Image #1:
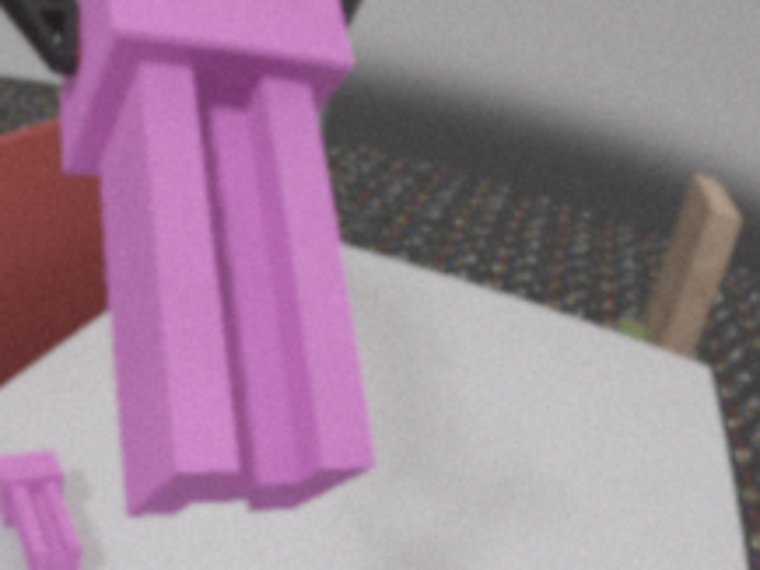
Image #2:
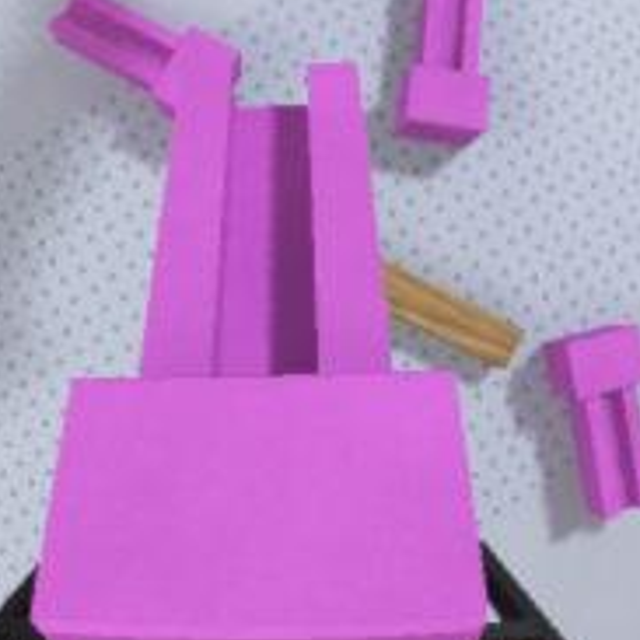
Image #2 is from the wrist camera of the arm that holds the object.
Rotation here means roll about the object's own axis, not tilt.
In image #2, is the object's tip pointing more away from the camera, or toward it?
Away
